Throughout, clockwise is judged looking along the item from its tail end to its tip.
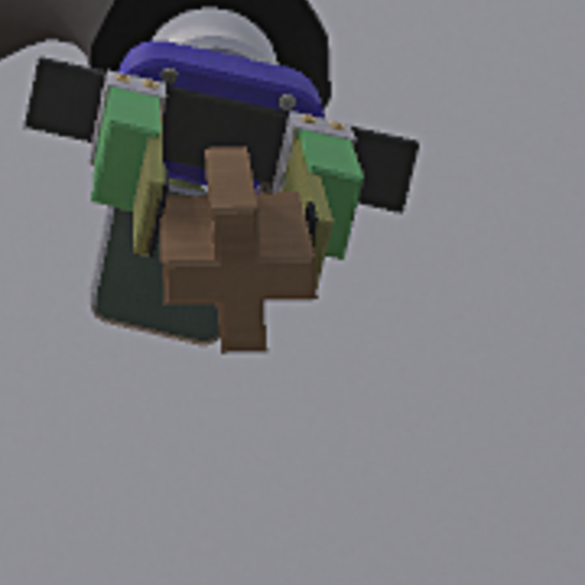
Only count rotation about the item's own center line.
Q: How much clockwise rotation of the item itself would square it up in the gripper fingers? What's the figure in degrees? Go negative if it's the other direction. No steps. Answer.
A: -16
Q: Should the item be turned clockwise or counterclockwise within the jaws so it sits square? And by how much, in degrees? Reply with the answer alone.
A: 16° counterclockwise
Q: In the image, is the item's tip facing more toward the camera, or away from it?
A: toward
